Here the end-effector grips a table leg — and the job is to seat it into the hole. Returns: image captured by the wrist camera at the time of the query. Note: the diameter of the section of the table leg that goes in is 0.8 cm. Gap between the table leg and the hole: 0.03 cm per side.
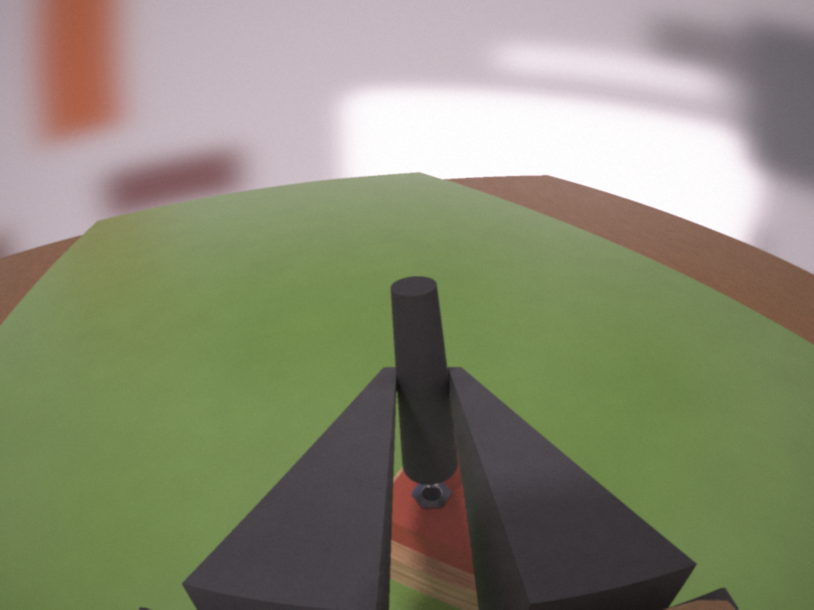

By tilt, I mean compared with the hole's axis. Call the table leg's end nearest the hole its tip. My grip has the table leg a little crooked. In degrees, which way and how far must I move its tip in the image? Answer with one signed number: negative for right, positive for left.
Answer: 5°
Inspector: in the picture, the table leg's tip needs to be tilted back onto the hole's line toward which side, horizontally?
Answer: Left
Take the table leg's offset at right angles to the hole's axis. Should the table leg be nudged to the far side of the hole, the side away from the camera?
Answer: No
